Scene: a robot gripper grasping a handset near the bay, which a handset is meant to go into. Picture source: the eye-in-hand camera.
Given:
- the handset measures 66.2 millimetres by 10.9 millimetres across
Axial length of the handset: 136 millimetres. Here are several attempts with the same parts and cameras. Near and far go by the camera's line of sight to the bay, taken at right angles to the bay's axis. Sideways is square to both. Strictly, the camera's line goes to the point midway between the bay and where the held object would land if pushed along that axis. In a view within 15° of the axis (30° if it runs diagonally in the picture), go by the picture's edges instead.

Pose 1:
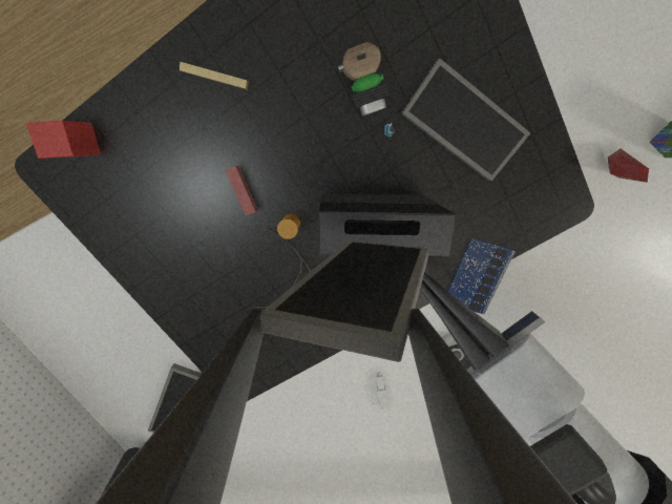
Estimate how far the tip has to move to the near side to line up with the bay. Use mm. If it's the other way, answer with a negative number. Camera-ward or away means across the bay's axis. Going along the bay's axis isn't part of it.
+8.2
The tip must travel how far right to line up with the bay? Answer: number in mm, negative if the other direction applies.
+5.7
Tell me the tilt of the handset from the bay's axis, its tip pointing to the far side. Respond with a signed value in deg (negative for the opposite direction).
+11
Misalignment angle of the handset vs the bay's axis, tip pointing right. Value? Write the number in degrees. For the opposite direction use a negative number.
+17
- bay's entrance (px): (382, 227)

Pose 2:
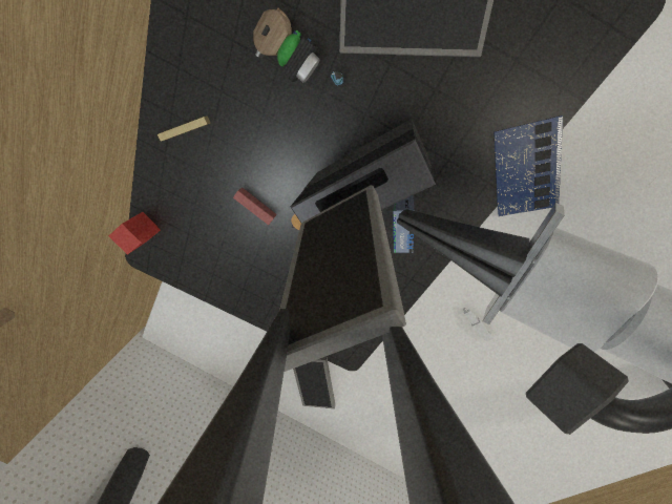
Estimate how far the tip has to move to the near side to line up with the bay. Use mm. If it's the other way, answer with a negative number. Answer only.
+5.0
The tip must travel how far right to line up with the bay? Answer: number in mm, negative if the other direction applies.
+3.3
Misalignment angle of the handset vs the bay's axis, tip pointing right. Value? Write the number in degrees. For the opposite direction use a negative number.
-9
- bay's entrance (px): (350, 192)

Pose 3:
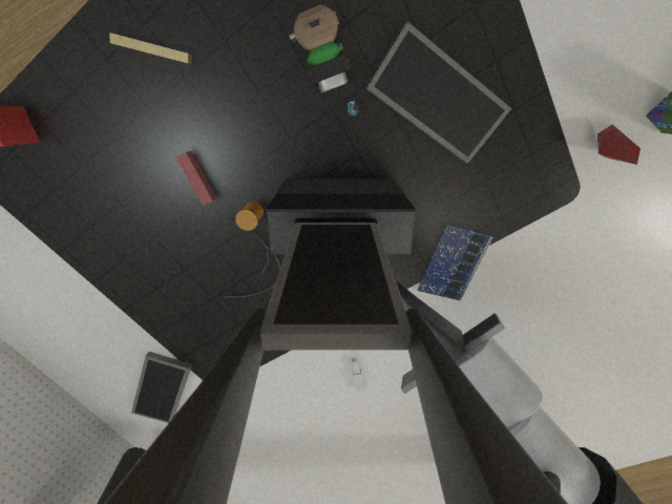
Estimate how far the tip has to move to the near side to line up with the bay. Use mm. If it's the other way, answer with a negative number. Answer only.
0.0
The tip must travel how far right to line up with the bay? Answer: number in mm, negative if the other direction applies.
0.0
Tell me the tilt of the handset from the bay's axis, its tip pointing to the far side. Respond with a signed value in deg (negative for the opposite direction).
0
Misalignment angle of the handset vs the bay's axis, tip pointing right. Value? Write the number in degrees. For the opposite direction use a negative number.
0
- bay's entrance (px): (336, 225)

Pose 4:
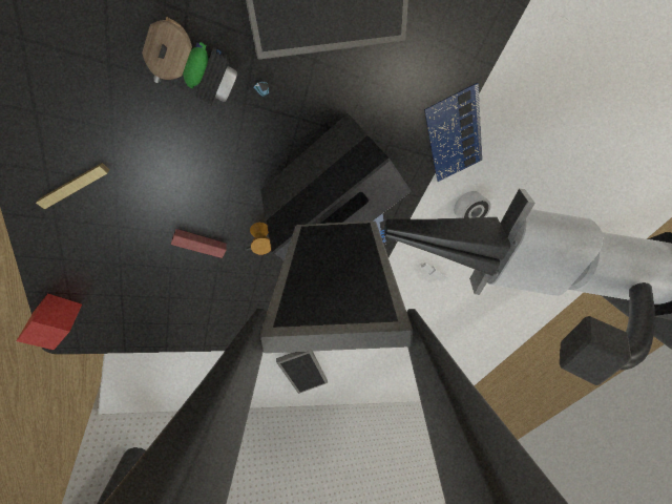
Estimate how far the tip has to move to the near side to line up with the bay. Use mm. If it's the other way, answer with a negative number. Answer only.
+0.3
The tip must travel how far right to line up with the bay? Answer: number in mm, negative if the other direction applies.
+0.4
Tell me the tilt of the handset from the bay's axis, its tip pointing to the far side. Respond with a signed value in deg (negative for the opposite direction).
+19
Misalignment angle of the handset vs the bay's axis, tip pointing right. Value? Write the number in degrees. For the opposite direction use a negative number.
+8
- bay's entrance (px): (333, 221)

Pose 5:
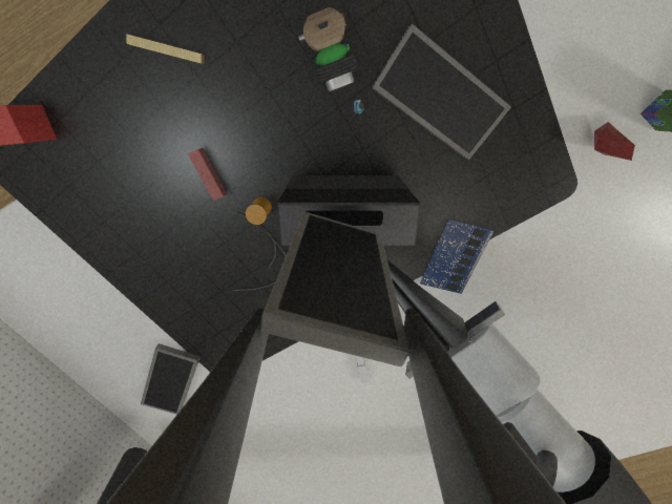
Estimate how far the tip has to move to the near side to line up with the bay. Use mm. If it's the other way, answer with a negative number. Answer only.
+1.1
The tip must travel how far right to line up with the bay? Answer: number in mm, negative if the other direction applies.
+3.0
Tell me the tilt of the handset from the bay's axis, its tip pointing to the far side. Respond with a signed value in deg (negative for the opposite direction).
0
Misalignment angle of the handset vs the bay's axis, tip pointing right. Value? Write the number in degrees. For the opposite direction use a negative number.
+2
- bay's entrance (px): (343, 218)

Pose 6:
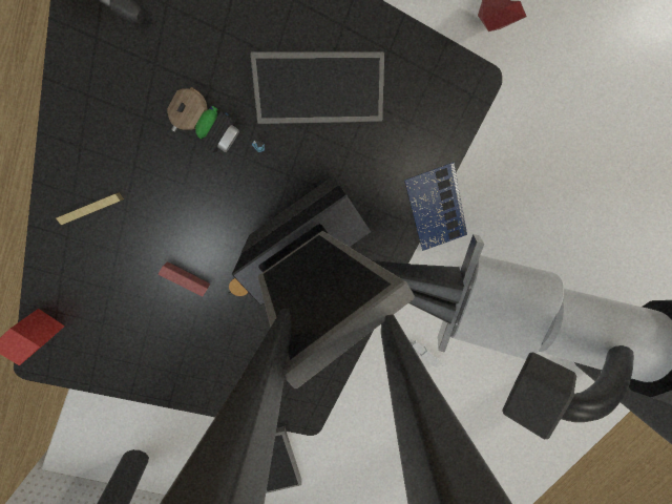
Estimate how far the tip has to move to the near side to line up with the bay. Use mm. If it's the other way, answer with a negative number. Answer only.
-0.9
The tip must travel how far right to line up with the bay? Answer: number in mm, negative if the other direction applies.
-1.2
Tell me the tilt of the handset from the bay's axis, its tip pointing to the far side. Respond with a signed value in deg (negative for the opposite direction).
+8
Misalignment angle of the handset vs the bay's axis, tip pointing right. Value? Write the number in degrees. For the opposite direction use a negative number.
-11
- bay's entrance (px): (292, 250)

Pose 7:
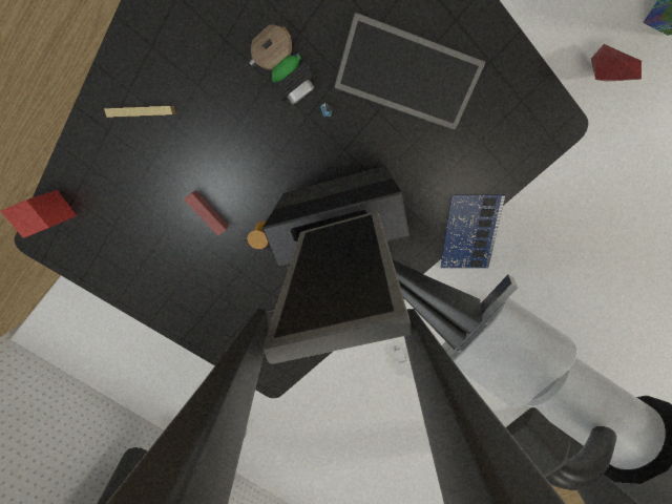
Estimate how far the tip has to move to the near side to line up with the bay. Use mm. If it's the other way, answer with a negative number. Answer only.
-6.1
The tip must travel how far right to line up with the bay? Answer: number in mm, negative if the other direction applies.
-9.2
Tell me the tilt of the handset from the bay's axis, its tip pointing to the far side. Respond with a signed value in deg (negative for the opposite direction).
0
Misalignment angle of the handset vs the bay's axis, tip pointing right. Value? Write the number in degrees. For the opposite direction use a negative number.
0
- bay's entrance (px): (329, 226)

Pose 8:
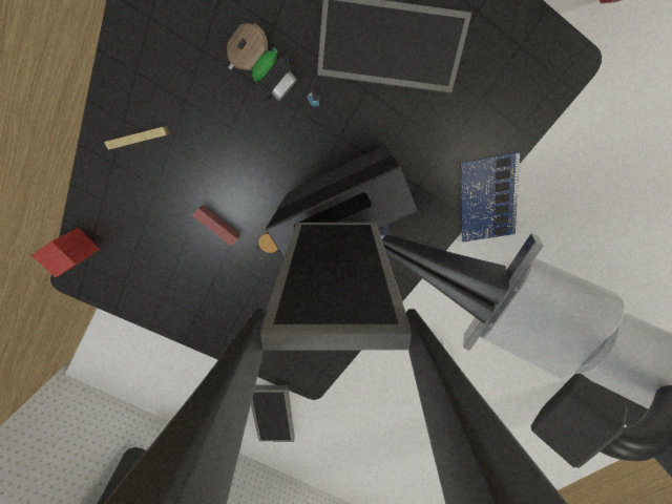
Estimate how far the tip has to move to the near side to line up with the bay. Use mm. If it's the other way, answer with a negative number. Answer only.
+6.9
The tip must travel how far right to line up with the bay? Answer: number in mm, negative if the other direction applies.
-4.8
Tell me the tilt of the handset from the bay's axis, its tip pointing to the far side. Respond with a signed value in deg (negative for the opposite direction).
+1
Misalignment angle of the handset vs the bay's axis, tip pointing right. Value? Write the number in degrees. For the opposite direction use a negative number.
-2
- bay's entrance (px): (331, 215)
